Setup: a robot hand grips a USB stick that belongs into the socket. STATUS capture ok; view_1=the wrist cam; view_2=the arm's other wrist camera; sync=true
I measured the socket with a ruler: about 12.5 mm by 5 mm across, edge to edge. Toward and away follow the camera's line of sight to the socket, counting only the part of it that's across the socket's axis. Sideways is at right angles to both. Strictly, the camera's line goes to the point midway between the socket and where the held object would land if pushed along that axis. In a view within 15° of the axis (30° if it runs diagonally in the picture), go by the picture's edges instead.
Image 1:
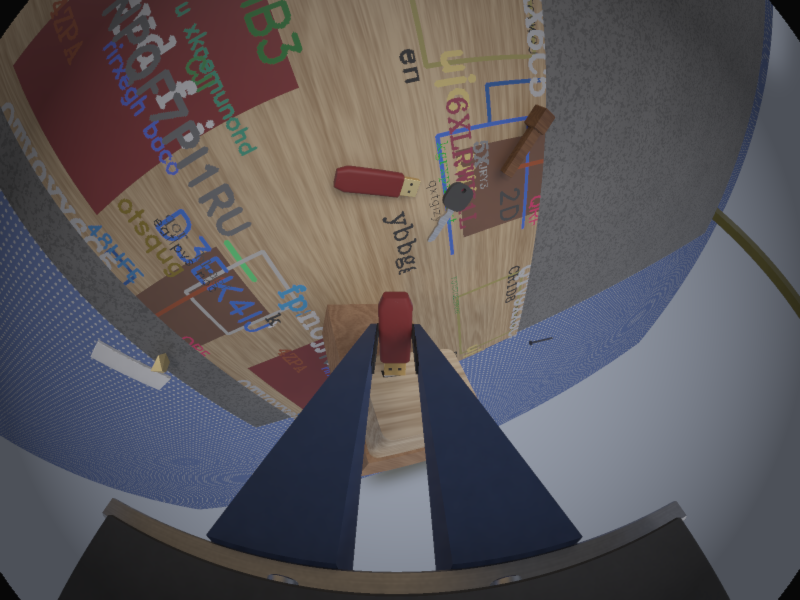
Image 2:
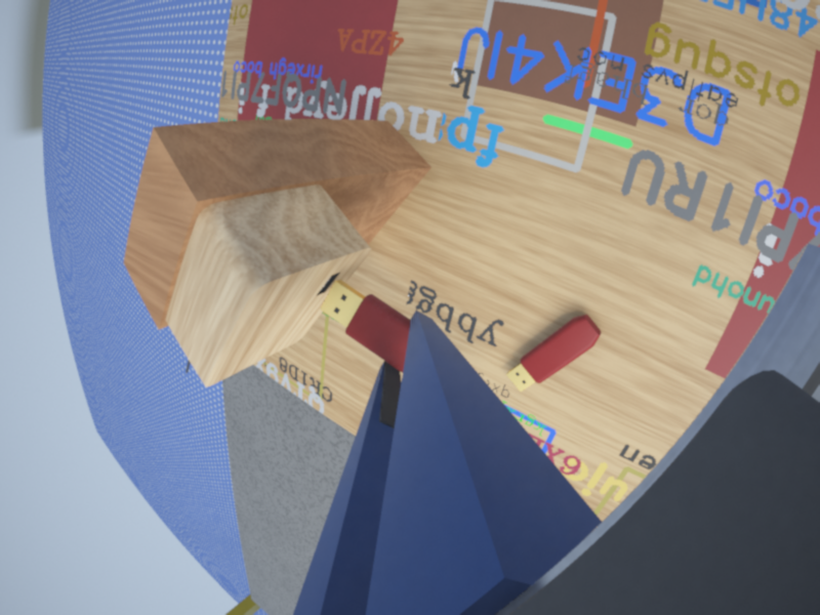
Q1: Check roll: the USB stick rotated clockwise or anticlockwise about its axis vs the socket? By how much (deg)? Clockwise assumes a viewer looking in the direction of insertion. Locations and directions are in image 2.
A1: 19.9° clockwise

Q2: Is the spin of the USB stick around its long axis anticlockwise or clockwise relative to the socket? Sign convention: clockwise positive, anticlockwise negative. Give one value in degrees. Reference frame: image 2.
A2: 19.9

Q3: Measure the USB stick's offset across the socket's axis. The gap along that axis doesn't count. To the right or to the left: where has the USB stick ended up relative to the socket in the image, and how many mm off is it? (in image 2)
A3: To the left, 1.7 mm

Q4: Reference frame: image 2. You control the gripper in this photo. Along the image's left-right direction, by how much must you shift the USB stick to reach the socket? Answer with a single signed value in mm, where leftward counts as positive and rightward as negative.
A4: -1.7 mm

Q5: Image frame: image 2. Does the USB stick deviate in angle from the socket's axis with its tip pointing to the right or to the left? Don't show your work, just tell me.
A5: left

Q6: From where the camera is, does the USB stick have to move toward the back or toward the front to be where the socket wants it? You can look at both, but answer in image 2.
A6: back
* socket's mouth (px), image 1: [391, 373]
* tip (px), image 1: [394, 372]
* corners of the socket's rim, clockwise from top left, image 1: [380, 370], [400, 368], [402, 375], [383, 377]
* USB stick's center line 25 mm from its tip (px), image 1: [395, 340]
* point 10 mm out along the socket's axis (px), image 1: [396, 363]
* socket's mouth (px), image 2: [328, 284]
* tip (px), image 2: [329, 294]
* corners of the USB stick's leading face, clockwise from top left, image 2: [335, 280], [340, 278], [324, 306], [319, 309]
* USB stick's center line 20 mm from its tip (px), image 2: [376, 326]
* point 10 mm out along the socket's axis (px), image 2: [344, 306]
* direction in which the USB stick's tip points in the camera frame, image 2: [-0.83, -0.55, 0.10]
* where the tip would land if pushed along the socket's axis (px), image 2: [323, 285]
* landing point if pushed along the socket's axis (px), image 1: [393, 376]
